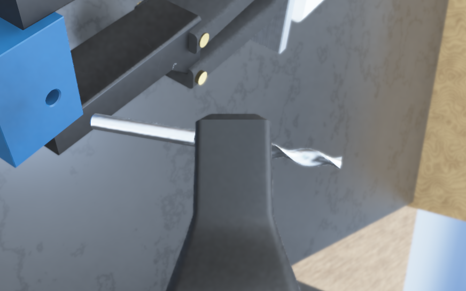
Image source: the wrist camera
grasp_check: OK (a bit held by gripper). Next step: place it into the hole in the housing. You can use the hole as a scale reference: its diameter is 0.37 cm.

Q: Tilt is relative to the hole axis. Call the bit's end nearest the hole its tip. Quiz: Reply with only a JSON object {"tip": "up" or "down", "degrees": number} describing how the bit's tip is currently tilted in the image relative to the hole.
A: {"tip": "down", "degrees": 19.1}
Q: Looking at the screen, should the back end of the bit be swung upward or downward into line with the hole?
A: downward
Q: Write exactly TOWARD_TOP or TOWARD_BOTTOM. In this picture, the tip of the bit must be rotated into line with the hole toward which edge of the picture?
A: TOWARD_TOP
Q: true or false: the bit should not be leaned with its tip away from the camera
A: false
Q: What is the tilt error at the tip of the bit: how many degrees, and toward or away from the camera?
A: 2.8° toward the camera
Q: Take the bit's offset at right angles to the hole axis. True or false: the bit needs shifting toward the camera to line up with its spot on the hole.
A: False
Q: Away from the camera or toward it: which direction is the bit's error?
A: Toward the camera.
